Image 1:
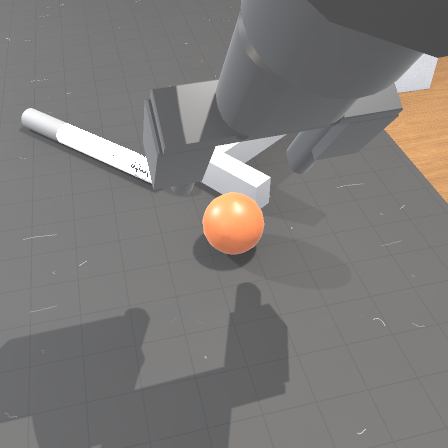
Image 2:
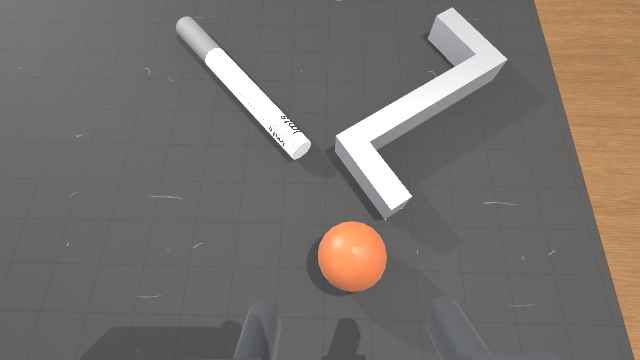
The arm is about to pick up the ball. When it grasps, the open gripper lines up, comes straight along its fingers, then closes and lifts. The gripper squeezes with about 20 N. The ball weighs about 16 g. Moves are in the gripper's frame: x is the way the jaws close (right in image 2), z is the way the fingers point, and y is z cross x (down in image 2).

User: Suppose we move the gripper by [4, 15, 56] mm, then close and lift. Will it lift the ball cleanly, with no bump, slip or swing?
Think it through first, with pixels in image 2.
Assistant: Open fingertips: [302, 273] and [398, 271]
Their height above the table: 28 mm
Way in: clear.
The fingers overlap it by 5 mm from their tips.
They meet a corner or a slope.
That's too steep for friction to hold.
Answer: No

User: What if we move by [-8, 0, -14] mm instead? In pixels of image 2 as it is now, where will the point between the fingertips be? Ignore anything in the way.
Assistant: [329, 348]

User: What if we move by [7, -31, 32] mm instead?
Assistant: [361, 200]
